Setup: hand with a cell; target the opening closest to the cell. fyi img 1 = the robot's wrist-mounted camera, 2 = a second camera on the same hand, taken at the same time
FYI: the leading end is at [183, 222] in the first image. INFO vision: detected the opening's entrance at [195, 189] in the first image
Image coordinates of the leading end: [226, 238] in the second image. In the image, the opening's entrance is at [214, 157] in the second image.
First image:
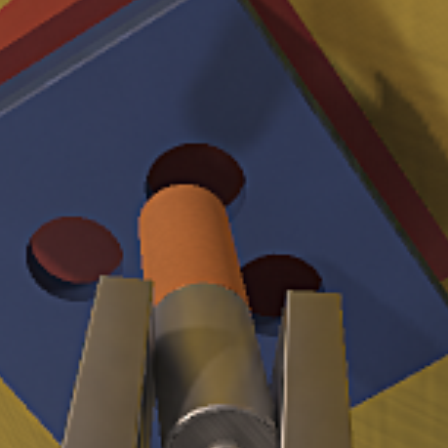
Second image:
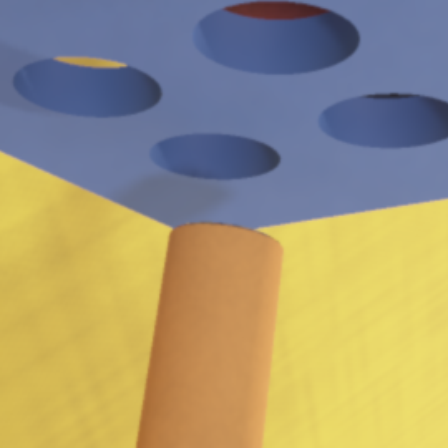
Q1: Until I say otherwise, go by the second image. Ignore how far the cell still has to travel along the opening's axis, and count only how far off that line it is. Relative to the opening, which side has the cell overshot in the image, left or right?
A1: Right
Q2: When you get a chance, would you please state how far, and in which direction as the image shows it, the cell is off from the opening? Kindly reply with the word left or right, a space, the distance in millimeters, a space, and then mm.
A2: right 1.4 mm
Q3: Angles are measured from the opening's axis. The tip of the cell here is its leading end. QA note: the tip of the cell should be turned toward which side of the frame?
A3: Left
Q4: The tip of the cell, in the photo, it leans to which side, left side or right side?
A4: right
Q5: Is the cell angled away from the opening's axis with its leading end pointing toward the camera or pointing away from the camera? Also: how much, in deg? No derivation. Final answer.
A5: 0.1 deg toward
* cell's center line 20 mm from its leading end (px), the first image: [198, 311]
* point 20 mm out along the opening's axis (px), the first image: [194, 269]
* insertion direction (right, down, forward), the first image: [-0.07, -0.26, 0.96]
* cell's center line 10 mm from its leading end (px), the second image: [211, 350]
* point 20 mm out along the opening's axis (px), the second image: [205, 376]
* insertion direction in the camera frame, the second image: [0.05, -0.88, 0.47]
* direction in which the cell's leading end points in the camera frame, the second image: [0.15, -0.87, 0.46]
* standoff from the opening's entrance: 8.0 mm
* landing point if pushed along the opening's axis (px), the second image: [229, 156]
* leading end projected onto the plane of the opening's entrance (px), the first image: [184, 193]
